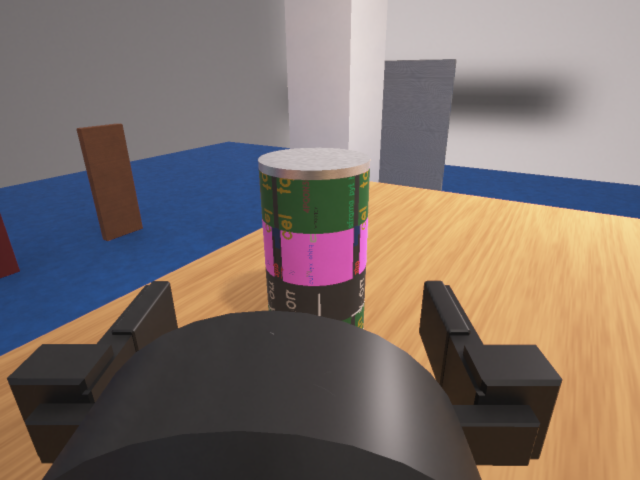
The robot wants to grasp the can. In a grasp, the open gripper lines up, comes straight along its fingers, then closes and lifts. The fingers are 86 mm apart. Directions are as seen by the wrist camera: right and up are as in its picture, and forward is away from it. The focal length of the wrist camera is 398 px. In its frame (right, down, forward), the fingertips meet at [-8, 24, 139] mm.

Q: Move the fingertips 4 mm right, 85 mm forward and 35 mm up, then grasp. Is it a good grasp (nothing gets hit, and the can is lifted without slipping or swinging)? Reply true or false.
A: false
